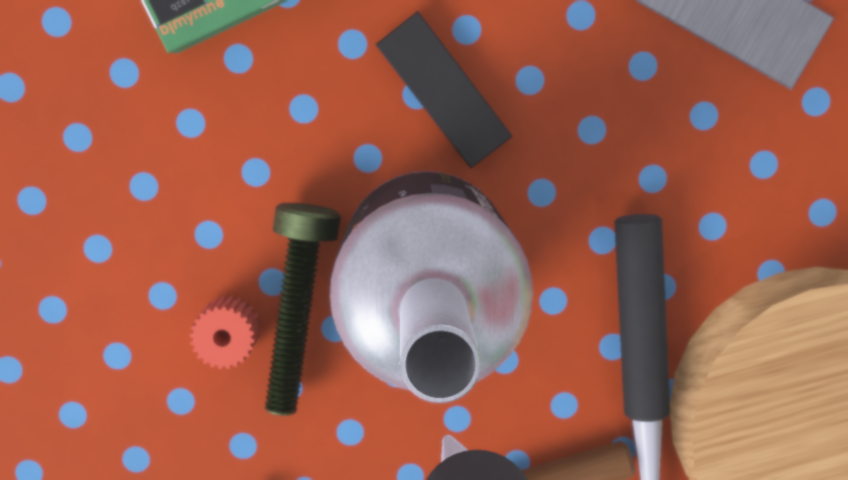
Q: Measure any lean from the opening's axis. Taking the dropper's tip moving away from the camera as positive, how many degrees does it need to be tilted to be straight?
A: -9.9°

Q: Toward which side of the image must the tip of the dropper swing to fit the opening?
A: Right

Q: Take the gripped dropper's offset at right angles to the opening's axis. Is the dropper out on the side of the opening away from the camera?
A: Yes
